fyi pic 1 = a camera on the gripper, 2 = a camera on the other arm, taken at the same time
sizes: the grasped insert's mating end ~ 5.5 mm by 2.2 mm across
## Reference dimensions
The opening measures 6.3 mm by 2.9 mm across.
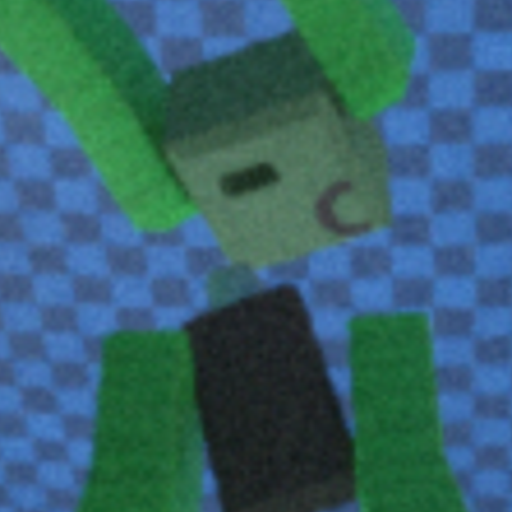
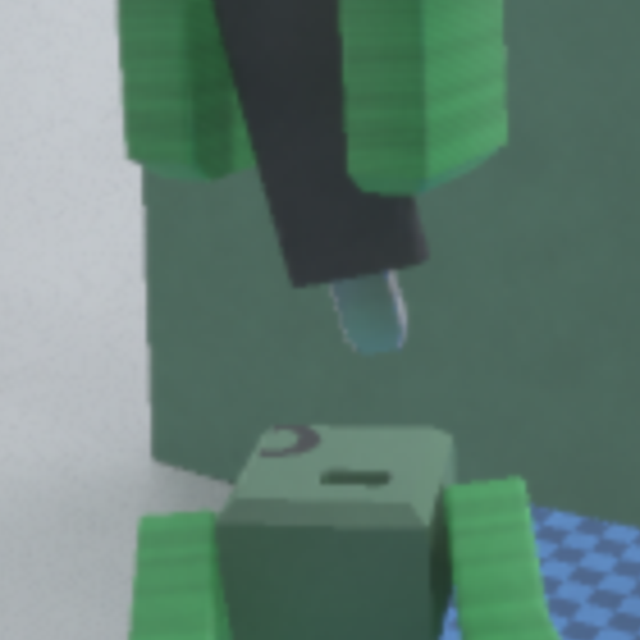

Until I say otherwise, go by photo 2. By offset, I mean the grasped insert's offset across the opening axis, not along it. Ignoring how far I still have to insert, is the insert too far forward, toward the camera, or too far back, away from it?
It's too far back.
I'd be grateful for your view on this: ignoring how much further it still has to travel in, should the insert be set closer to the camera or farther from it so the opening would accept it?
closer
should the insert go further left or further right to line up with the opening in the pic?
further left
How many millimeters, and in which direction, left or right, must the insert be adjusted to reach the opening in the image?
3.1 mm, left
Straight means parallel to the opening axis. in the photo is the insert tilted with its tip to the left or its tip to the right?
right
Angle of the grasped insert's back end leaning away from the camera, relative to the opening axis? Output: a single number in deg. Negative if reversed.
+4
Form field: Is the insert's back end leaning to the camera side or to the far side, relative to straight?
The back end leans 4° to the far side.
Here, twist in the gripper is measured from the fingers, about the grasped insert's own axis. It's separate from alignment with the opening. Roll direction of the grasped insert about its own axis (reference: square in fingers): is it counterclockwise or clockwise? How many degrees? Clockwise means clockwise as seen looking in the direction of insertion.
counterclockwise, 14°
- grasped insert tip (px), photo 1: (228,271)
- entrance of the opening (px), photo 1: (248,180)
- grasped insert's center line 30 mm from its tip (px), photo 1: (285,469)
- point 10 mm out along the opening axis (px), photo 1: (246,239)
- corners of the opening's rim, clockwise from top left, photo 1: (216,179), (270,160), (281,181), (227,199)
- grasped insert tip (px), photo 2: (382,349)
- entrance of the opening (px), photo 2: (354,477)
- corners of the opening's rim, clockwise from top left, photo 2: (323,470), (391,471), (386,485), (317,483)
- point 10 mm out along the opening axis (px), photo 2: (348,375)
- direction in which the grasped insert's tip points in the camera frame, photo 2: [0.26, 0.96, 0.06]
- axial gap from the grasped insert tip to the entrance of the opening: 11.8 mm
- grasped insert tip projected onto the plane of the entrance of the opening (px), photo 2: (388,469)
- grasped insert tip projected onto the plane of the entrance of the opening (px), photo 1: (232,201)
